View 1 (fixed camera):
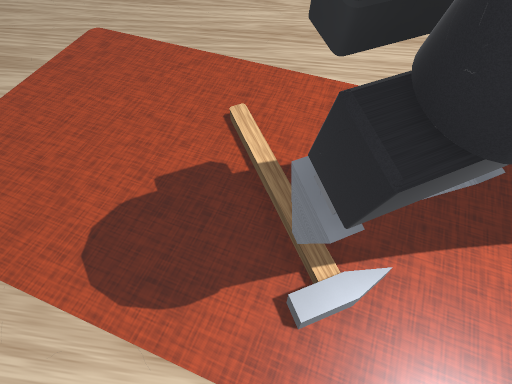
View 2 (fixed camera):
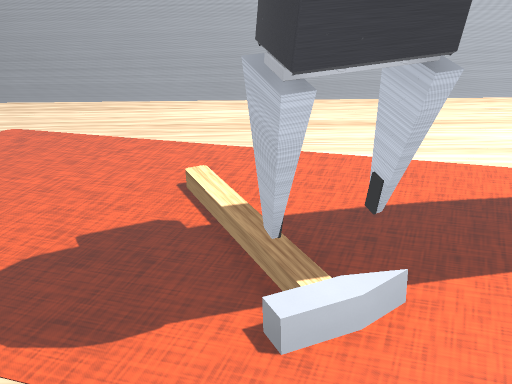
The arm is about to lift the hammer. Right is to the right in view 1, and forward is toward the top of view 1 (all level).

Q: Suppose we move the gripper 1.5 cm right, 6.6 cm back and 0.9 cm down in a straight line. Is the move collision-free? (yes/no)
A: yes
